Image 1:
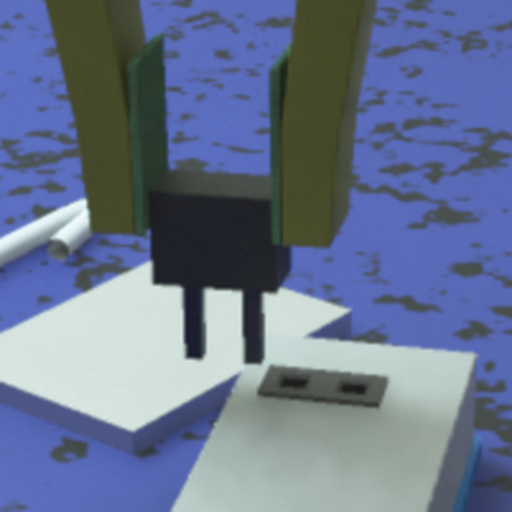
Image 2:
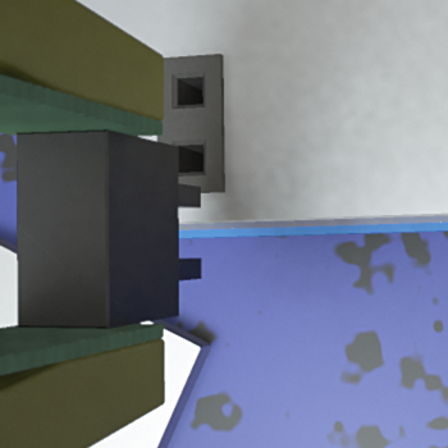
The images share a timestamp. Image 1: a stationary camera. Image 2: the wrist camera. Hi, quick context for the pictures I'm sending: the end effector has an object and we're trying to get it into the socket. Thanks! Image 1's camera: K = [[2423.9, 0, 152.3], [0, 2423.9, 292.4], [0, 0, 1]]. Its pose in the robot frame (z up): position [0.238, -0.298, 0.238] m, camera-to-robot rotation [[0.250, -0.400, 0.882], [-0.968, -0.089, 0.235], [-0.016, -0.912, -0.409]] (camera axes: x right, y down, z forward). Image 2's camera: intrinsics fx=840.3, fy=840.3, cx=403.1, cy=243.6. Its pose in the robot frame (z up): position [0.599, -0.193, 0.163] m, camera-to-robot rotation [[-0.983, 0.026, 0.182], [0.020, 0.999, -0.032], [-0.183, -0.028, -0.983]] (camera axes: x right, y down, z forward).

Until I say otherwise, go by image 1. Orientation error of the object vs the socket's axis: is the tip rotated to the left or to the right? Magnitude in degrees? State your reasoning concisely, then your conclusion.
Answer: Tip at [224, 358]
30 mm back along its center line: [220, 217]
If it were straight, that would be at [224, 218]
The difference has a component of 3.8 px to the left
At about 5.17 px/mm, that's 3.8 / 5.17 = 0.7 mm
Its tail end leans asin(0.7 / 30) = 1° that way, so its tip points to the right
=> 1 degree right
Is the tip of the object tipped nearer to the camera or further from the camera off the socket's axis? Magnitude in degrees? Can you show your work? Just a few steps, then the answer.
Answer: Tip at [224, 358]
30 mm back along its center line: [220, 217]
If it were straight, that would be at [224, 218]
The difference has a component of 1.4 px further from the camera
At about 1.98 px/mm, that's 1.4 / 1.98 = 0.7 mm
Its tail end leans asin(0.7 / 30) = 1° that way, so its tip points nearer to the camera
=> 1 degree nearer
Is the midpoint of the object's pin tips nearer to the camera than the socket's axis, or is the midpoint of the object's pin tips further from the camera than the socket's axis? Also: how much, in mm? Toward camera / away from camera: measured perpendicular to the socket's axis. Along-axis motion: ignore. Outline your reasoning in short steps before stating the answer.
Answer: Image 1: tip at [224, 358], socket at [323, 383]
Image 2: tip at [191, 232], socket at [188, 124]
Let g be the gap along the axis, d the offset away from image 1's camera, and s the offset to the right in image 1
s ≈ -19.5 mm
In image 1 it looks 4.7 mm out along the axis: 0.9 g + 0.44 d + 0.01 s = 4.7
In image 2 it looks 17.0 mm across the axis (down is positive): 0.57 d - 0.82 s = 17.0
Solving: g = 4.6 mm, d = 1.8 mm
=> 1.8 mm further
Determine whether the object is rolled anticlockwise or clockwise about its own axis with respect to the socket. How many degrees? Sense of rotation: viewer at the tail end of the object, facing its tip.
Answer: 1 degree clockwise
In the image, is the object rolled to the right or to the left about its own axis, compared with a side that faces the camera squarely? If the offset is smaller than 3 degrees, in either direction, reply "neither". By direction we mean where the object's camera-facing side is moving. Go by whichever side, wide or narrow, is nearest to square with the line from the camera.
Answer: left
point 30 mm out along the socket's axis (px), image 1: [325, 244]
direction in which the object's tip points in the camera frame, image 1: [0.04, 0.92, 0.39]
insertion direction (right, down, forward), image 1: [0.02, 0.91, 0.41]
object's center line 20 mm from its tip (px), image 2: [130, 231]
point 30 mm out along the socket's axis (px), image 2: [96, 88]
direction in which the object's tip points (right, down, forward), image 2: [0.20, 0.00, 0.98]
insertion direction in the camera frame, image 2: [0.18, 0.03, 0.98]
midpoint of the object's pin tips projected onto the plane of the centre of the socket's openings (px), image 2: [202, 234]
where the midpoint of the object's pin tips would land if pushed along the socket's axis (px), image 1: [224, 379]
